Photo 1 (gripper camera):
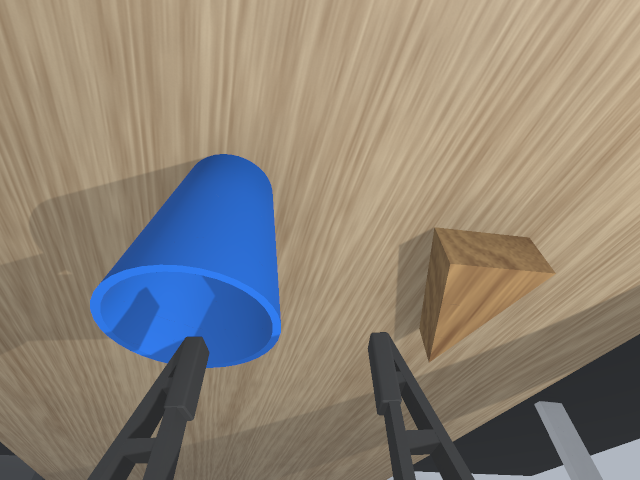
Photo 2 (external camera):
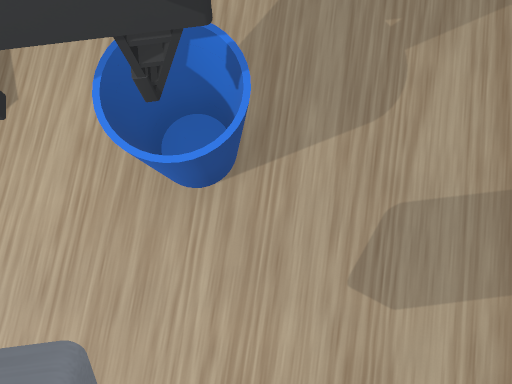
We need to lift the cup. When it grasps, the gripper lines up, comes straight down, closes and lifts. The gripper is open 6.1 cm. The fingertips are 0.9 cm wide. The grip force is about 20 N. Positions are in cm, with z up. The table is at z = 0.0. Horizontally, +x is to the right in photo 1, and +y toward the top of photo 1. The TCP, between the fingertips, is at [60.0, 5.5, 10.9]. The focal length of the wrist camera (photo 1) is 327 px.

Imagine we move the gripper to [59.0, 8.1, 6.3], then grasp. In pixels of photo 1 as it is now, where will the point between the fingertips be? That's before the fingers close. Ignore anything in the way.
[266, 213]

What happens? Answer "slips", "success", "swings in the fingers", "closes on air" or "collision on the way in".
collision on the way in

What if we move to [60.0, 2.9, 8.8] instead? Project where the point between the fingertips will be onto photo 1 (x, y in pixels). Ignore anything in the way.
[293, 330]

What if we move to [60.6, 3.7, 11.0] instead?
[307, 367]

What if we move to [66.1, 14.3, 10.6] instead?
[563, 96]

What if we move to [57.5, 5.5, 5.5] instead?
[244, 245]

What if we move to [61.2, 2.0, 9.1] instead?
[319, 345]

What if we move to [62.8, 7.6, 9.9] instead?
[366, 284]

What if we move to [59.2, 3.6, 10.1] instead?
[273, 349]

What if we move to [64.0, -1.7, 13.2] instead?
[381, 462]
